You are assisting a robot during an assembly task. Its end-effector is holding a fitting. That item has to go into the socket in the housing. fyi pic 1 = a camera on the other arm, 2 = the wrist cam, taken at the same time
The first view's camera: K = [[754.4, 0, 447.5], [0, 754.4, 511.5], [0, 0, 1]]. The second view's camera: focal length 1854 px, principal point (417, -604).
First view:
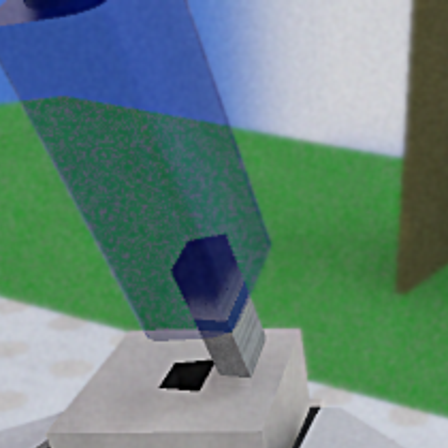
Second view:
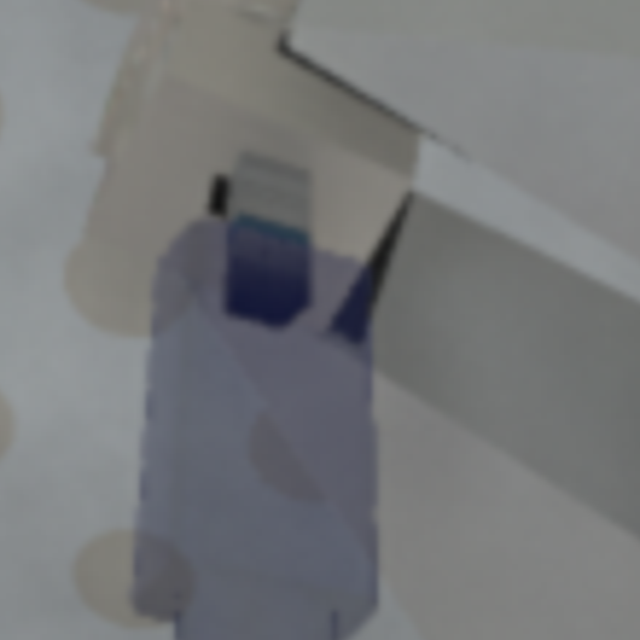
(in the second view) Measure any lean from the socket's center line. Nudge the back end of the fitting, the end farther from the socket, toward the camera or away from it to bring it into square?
Toward the camera
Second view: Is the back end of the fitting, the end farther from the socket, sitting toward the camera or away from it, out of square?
Away from it
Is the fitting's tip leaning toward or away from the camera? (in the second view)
It's leaning toward the camera.
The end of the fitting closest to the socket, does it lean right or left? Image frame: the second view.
It leans left.
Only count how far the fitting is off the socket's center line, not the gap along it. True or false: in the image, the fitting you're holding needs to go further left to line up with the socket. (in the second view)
True
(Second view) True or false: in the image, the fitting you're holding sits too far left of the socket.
False
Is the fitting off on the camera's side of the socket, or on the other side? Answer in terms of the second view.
the camera's side
